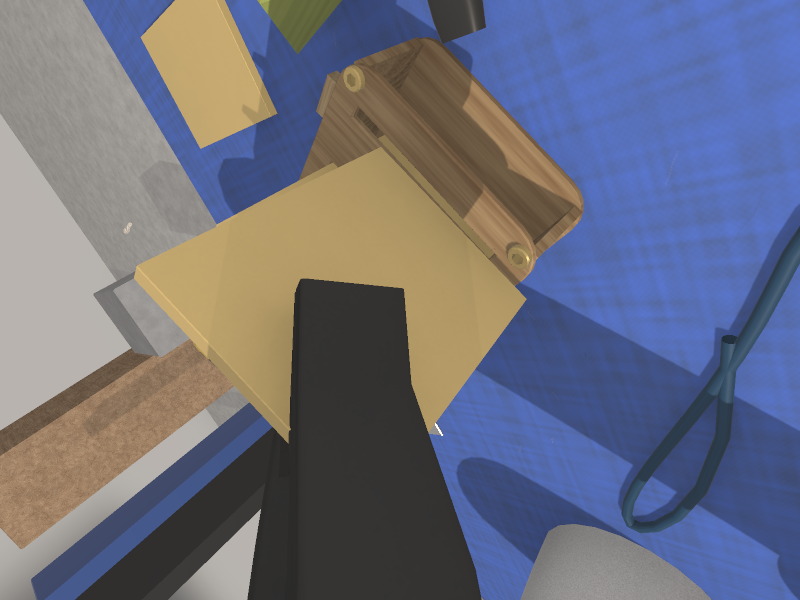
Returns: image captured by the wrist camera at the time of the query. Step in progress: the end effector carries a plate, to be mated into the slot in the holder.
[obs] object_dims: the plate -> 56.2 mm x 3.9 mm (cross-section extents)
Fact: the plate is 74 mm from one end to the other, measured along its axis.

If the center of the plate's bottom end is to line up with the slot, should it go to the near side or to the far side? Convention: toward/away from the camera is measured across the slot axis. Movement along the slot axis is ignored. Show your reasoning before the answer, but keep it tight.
Leading end at (449, 226), slot at (421, 184)
Gap along the axis ≈ 5.1 mm
Pushed straight in, it lands at (460, 218)
Its miss has a component of 12.8 px to the near side
Scale that way ≈ 2.6 px/mm
Offset = 12.8 / 2.6 = 4.9 mm
=> far side
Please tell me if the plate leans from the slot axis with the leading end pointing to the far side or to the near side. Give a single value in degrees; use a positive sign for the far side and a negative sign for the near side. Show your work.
If it were straight, the plate would be seen about 46° from end-on
It's seen about 36° from end-on
Its back end leans 46 - 36 = 10° to the near side, so its leading end points to the far side
=> +10
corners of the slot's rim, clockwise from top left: (356, 106), (494, 255), (486, 262), (351, 117)
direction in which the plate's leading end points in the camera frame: [0.53, -0.48, 0.70]
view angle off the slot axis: 46°
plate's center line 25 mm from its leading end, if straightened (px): (390, 272)
